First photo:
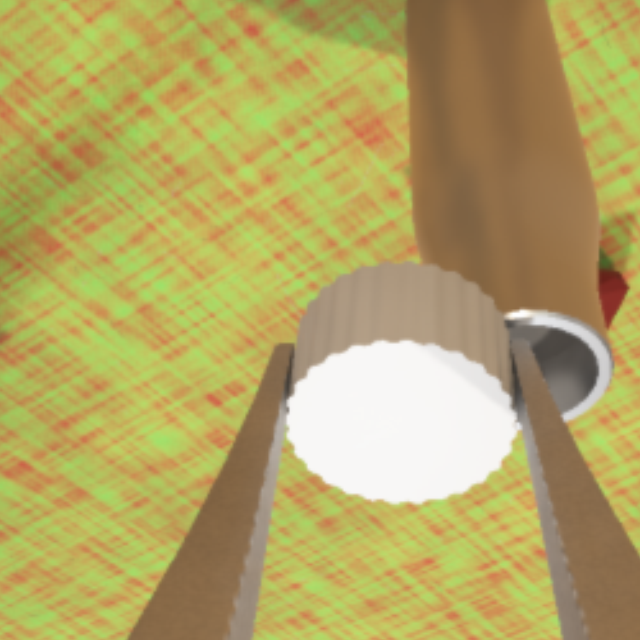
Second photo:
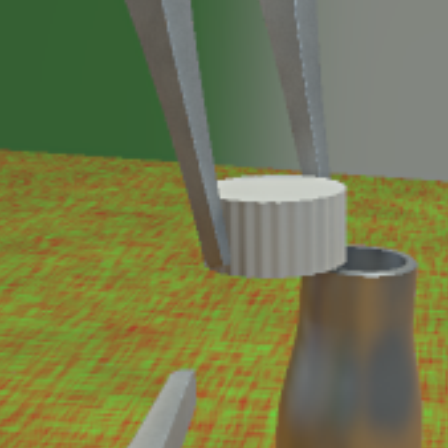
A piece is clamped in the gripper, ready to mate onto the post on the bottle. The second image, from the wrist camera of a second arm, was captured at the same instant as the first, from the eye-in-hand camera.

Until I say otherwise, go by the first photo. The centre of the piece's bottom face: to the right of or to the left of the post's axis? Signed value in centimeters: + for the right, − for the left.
-2.03

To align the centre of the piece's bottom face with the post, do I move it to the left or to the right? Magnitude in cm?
2.03 cm right
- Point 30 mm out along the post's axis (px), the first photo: [550, 530]
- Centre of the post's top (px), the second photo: [359, 258]
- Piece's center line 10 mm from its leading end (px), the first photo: [401, 388]

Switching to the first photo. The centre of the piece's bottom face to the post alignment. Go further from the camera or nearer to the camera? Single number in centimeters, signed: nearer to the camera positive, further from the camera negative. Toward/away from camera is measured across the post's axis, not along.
-1.10
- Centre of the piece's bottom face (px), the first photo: [403, 343]
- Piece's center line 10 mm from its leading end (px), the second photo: [274, 219]
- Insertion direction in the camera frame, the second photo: [-0.06, 0.99, 0.14]
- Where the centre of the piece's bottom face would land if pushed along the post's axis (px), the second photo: [274, 264]
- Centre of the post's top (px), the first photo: [528, 375]
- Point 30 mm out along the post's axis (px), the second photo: [367, 141]
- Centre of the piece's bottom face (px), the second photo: [274, 259]
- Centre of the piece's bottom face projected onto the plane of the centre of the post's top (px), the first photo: [402, 338]

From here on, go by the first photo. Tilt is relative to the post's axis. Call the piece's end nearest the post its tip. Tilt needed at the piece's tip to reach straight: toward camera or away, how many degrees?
Toward, 3°

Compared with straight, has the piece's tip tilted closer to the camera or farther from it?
Farther from the camera.
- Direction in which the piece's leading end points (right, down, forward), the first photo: [0.04, -0.53, 0.85]
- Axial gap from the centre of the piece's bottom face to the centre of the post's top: 0.12 cm

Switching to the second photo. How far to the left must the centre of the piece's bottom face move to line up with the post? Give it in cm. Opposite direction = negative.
-2.09

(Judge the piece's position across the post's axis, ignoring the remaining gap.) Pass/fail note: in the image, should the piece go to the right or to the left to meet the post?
To the right

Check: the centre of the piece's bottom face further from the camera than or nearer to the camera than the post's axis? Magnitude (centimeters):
0.98 cm nearer

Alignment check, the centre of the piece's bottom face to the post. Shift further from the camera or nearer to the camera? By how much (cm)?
0.98 cm further
